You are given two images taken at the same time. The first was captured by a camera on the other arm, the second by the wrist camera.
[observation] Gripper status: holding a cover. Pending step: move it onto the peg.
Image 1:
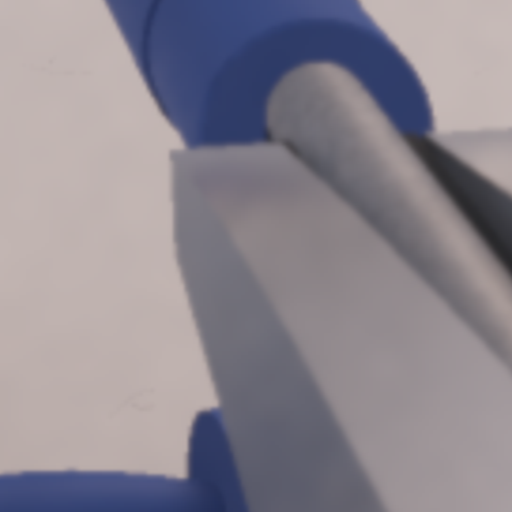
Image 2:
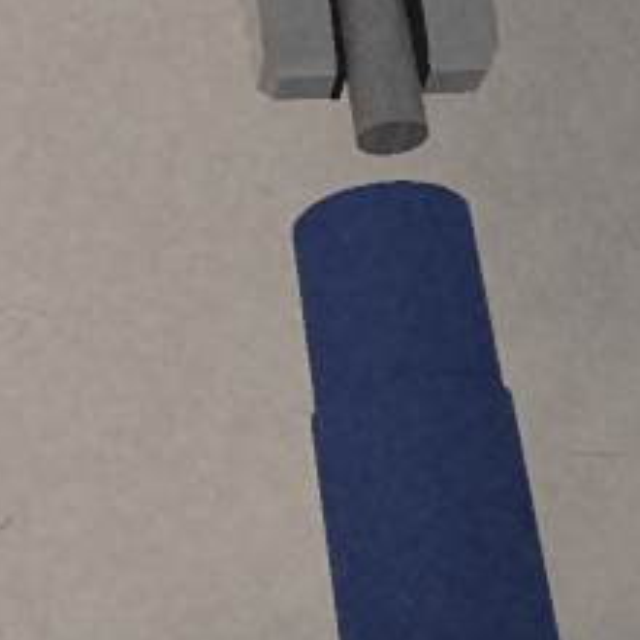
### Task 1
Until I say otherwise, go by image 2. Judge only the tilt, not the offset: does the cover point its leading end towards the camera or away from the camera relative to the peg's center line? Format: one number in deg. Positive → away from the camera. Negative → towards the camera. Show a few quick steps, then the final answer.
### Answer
If it were straight, the cover would be seen about 66° from end-on
It's seen about 66° from end-on
Its tail end leans 66 - 66 = 0°
Answer: 0

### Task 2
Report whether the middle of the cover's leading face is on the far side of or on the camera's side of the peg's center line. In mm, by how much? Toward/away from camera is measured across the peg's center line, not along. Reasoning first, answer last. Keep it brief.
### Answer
Image 2: leading end at [380, 219], peg at [392, 138]
Image 1: leading end at [317, 139], peg at [318, 114]
Let g be the gap along the axis, d the offset away from image 2's camera, and s the offset to the right in image 2
s ≈ -2.1 mm
In image 2 it looks 6.4 mm out along the axis: 0.89 g + 0.45 d = 6.4
In image 1 it looks -1.1 mm out along the axis: 0.42 g - 0.63 d + 0.65 s = -1.1
Solving: g = 5.5 mm, d = 3.3 mm
Answer: far side, 3.3 mm

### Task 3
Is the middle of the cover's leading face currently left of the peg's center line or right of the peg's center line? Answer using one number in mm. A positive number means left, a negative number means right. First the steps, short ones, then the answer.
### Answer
Leading end at [380, 219], peg at [392, 138]
Gap along the axis ≈ 5.6 mm
Pushed straight on, it lands at [370, 159]
Its miss has a component of 25.5 px left
Scale that way ≈ 12.16 px/mm
Offset = 25.5 / 12.16 = 2.1 mm
Answer: +2.1

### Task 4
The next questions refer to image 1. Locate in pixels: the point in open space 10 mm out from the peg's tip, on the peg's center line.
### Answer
[277, 55]

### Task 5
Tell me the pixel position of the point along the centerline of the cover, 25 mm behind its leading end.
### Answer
[228, 7]

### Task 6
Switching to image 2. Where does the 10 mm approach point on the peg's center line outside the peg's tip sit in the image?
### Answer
[411, 249]

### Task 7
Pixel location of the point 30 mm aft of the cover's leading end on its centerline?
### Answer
[439, 587]

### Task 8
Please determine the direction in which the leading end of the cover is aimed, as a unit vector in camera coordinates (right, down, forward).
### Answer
[-0.07, -0.86, 0.50]

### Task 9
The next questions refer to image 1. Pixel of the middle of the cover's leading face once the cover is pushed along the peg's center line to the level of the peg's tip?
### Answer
[342, 176]
